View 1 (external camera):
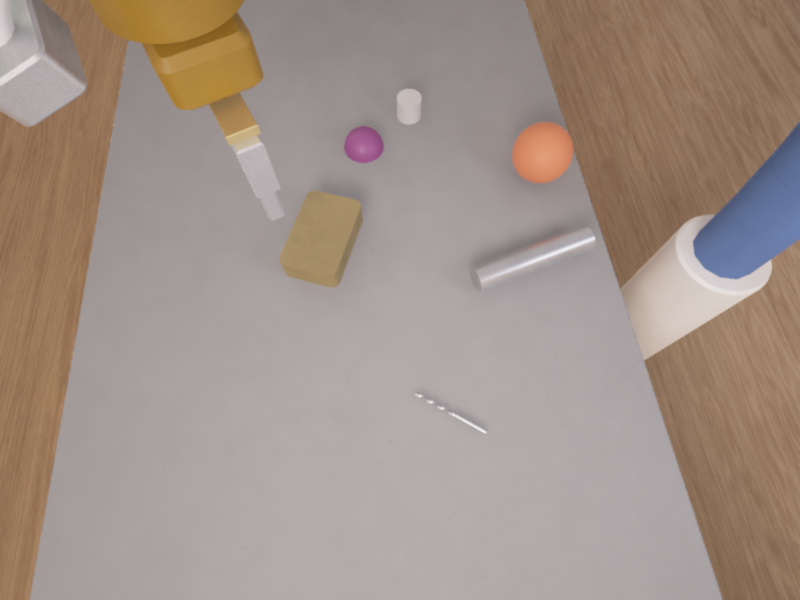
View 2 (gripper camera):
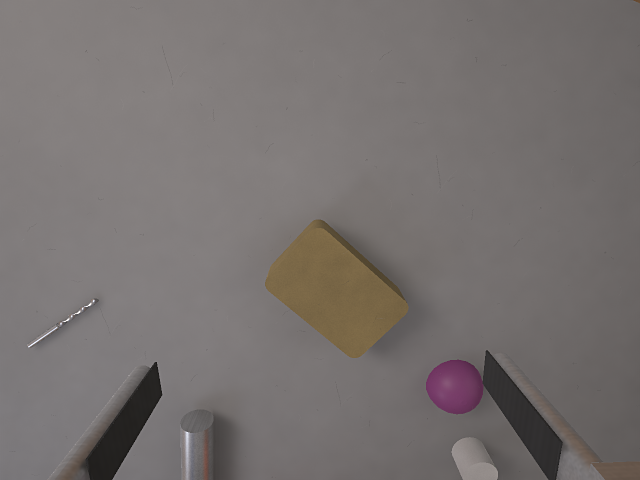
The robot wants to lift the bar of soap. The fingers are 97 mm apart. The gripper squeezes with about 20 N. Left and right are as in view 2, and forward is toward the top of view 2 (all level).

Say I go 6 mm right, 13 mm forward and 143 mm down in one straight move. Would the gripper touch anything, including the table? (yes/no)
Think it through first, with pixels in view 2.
Path of the gripper's tip: (322, 372) to (327, 223)
Height above the table: 163 mm to 19 mm
Nothing is in the way.
Answer: no
